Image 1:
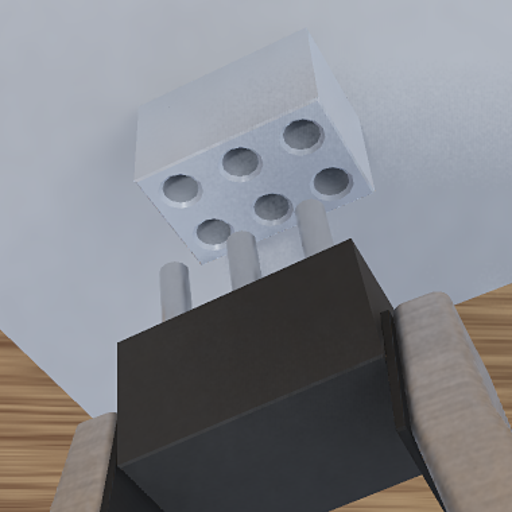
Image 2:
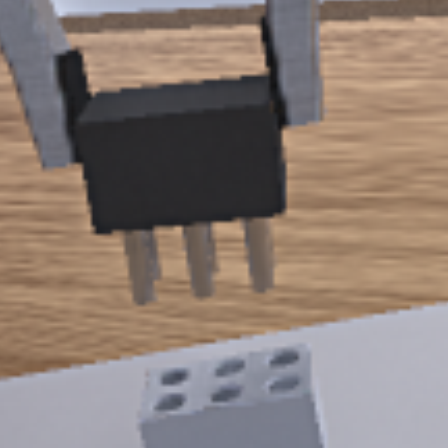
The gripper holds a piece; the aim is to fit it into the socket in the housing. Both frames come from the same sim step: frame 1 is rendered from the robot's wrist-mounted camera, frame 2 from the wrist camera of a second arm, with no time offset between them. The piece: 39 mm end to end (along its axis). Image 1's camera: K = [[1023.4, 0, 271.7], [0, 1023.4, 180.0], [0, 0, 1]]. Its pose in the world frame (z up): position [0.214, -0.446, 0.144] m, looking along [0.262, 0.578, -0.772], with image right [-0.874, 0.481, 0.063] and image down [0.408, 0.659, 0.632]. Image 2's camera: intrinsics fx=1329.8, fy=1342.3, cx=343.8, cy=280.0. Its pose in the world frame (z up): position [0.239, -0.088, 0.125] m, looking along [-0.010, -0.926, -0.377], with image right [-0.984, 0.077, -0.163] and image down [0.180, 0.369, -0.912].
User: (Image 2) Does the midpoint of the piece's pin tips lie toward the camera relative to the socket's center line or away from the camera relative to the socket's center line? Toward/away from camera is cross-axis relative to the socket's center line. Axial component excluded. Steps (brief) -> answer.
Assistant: Image 2: leading end at (206, 282), socket at (226, 379)
Image 1: leading end at (258, 266), socket at (256, 187)
Let g be the gap along the axis, d the offset away from image 2's camera, and s the offset to the right in image 2
s ≈ 0.2 mm
In image 2 it looks 20.2 mm out along the axis: 0.9 g + 0.43 d = 20.2
In image 1 it looks 12.6 mm out along the axis: 0.64 g - 0.66 d - 0.4 s = 12.6
Solving: g = 21.6 mm, d = 1.7 mm
Answer: away
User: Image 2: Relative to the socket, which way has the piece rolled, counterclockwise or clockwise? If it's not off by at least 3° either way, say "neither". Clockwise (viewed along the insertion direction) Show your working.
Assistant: Across its leading end, its midline runs from (140, 289) to (271, 276)
Matched to the socket, that would run from (140, 290) to (271, 275)
So it's rolled about 1° clockwise
Answer: neither
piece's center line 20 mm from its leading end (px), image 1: (273, 358)
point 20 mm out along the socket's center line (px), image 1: (262, 266)
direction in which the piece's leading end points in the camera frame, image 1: [-0.12, -0.60, 0.79]
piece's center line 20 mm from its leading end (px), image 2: (192, 189)
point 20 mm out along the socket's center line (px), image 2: (207, 292)
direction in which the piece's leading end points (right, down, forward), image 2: [0.10, 0.92, 0.37]
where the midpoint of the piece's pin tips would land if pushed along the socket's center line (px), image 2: (226, 376)
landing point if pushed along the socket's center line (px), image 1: (251, 181)
